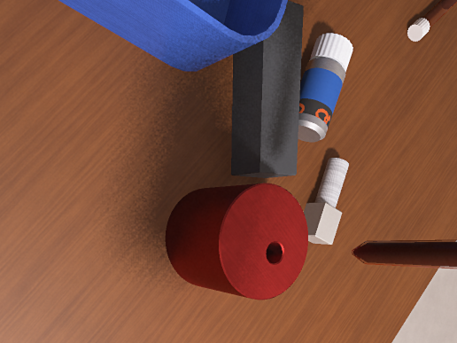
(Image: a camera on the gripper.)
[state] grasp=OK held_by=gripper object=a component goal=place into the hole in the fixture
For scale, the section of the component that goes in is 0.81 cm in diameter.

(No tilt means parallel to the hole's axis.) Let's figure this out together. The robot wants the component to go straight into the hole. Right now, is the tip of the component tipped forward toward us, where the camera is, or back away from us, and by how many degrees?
Back away from us, 9 degrees.
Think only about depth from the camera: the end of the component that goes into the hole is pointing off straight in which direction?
Away from the camera
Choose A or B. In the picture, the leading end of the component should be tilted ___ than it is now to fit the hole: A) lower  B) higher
B
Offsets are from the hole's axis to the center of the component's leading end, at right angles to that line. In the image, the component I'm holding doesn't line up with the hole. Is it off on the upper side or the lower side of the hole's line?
upper
